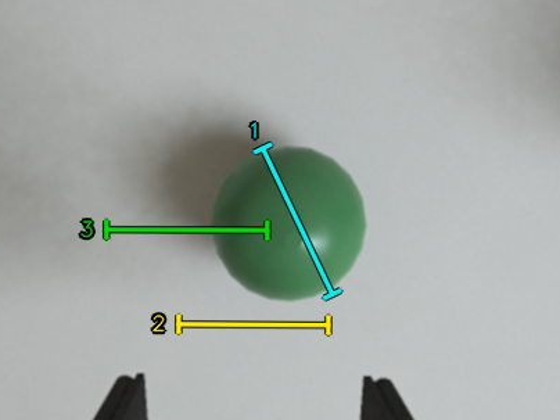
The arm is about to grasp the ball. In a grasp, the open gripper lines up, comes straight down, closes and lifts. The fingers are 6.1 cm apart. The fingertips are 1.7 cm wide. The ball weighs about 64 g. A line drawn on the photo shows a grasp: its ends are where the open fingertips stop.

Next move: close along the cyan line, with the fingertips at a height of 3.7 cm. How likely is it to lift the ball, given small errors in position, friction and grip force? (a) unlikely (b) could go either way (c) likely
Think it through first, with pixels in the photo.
Open fingertips: [262, 148] and [332, 294]
Way in: clear.
The fingers overlap it by 2.2 cm from their tips.
Width at the pads: 5.6 cm
Once gripped, the pads press on it about 10° from head-on.
Weight: about 64 g
Center of mass: [287, 224], 0.4 cm horizontally from the middle of where it's gripped
The pads can hold that.
Answer: c
